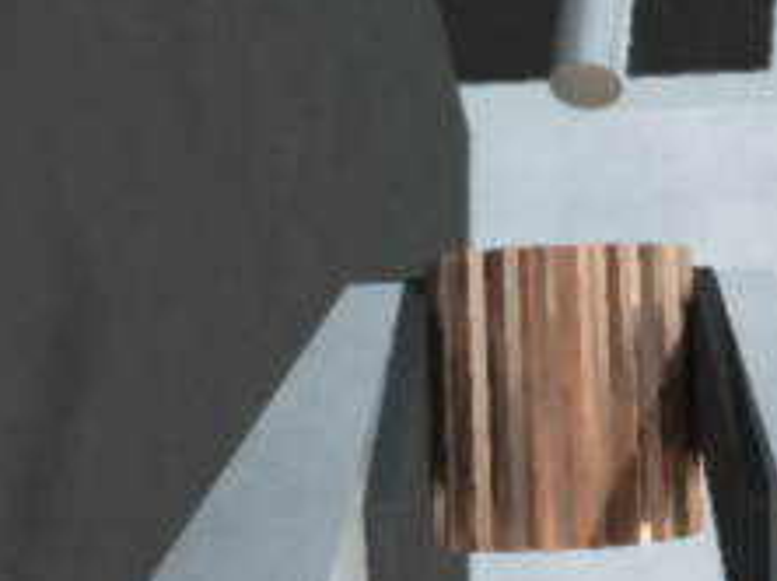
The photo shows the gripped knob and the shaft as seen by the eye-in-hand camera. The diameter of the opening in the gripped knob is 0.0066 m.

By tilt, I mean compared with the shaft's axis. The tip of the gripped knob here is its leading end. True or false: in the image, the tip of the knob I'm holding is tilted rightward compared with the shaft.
False
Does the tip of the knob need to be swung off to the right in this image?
Yes.
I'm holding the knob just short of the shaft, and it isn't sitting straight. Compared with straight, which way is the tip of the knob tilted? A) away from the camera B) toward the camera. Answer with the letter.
B
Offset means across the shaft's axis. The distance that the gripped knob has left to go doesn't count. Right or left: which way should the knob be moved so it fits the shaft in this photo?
right
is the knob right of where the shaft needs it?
no
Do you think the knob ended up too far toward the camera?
No
